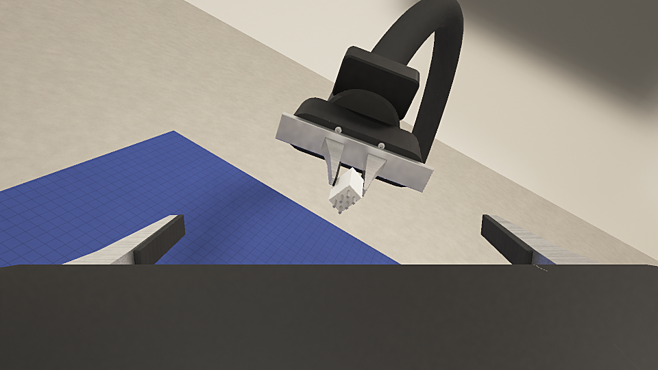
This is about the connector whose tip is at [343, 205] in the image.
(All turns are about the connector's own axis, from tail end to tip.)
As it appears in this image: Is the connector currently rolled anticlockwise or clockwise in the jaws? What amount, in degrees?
Clockwise, 30 degrees
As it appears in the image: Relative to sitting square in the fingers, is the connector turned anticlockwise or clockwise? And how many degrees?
Clockwise, 30 degrees
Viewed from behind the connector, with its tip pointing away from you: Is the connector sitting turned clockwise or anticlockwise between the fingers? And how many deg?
Anticlockwise, 30 degrees
